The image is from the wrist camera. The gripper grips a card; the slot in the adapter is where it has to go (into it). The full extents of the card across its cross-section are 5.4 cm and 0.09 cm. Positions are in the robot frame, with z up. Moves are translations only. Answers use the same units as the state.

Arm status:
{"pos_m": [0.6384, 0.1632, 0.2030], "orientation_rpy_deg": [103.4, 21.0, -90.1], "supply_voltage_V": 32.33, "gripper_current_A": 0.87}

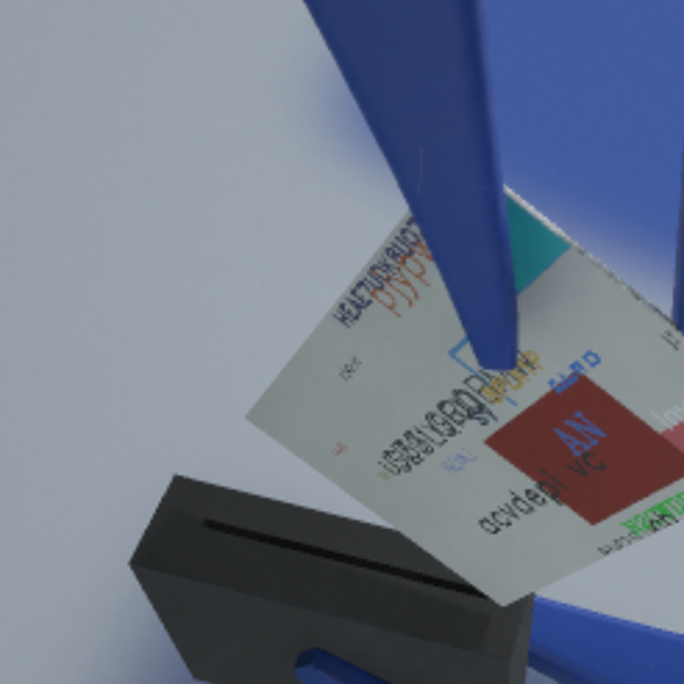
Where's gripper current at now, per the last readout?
0.87 A
